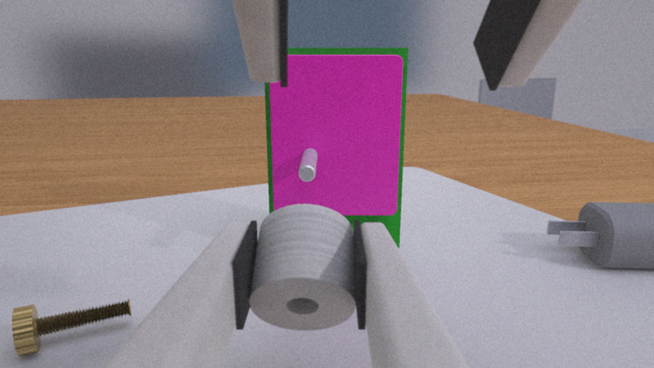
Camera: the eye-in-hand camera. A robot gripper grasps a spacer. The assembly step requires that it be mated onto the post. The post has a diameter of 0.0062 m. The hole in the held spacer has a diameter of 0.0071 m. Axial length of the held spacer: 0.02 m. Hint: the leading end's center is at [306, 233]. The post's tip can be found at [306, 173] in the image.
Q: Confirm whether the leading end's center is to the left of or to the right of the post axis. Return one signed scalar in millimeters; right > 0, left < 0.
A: 2.6
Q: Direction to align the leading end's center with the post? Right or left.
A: left
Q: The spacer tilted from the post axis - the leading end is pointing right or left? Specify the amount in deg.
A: right, 1°
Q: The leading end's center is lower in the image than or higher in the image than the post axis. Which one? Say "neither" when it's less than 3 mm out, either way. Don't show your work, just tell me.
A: neither
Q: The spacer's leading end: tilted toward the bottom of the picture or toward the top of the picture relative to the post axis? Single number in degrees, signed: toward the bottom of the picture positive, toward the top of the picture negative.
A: -31
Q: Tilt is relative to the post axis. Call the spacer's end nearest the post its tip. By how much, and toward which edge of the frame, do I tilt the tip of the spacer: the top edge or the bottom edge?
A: 31° toward the bottom edge
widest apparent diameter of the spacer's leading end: 93 px
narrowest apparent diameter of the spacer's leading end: 57 px
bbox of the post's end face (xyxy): [300, 167, 313, 180]
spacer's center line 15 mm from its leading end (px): [303, 287]
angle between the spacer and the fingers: 31°
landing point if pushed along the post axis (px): [314, 173]
